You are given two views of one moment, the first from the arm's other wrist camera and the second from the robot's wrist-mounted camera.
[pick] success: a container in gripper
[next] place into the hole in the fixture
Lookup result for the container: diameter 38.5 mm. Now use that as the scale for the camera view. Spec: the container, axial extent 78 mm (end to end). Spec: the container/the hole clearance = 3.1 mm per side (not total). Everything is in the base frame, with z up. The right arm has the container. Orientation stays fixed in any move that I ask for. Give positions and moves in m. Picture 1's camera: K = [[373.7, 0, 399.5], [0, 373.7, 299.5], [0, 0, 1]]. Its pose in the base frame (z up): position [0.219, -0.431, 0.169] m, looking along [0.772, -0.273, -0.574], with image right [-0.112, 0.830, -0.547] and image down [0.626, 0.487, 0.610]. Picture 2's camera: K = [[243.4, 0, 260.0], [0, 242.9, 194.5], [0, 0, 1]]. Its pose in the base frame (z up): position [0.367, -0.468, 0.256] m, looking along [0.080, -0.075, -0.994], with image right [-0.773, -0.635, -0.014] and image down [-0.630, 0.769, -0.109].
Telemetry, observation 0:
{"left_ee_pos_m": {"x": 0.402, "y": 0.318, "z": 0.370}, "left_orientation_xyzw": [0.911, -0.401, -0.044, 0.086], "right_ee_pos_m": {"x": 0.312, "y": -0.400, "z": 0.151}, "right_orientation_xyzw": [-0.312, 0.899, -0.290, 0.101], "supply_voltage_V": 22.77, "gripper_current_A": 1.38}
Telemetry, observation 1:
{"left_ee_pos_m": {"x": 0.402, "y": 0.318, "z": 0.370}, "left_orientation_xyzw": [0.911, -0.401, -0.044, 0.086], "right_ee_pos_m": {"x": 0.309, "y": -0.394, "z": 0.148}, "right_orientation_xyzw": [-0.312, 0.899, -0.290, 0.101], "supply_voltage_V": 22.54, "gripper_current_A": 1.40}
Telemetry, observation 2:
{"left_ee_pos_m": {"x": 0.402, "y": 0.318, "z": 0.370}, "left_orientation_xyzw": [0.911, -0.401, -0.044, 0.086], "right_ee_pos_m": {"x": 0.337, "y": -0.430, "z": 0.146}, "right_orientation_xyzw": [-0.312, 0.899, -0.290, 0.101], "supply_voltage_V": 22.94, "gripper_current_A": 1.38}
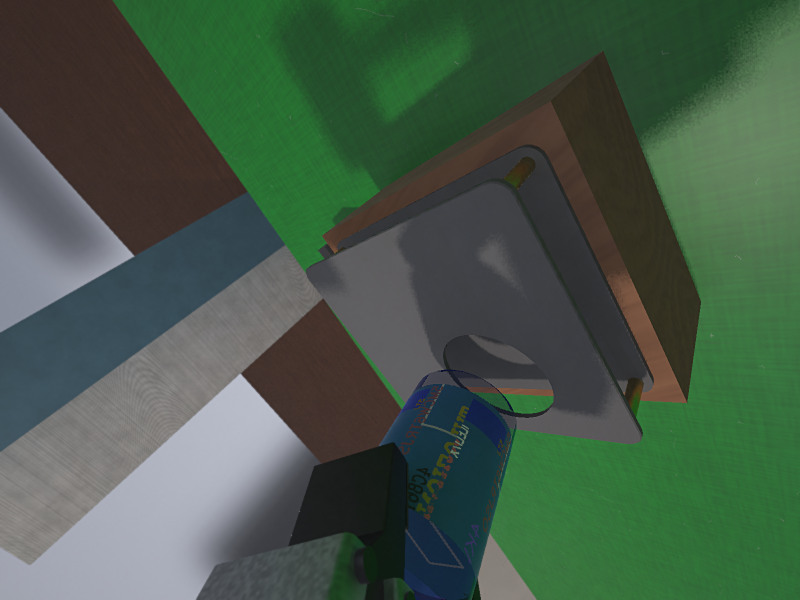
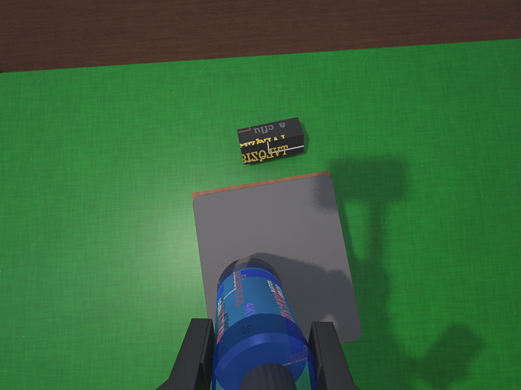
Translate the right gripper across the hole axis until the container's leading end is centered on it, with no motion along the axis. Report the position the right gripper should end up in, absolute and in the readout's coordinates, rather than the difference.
{"x": 0.334, "y": -0.426, "z": 0.146}
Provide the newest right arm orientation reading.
[-0.312, 0.899, -0.290, 0.101]
